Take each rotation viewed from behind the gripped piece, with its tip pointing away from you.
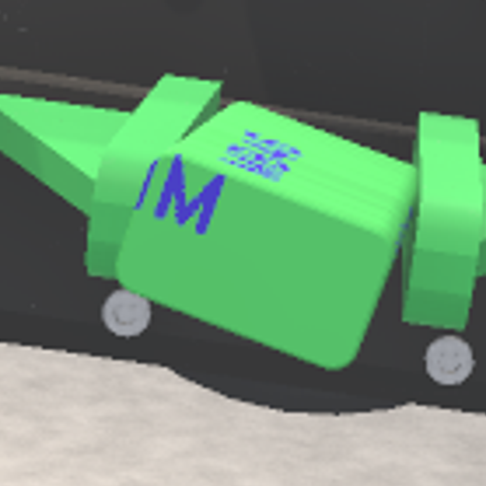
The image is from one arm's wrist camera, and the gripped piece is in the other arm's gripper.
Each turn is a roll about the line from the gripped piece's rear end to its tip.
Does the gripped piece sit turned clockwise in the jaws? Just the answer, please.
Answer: no
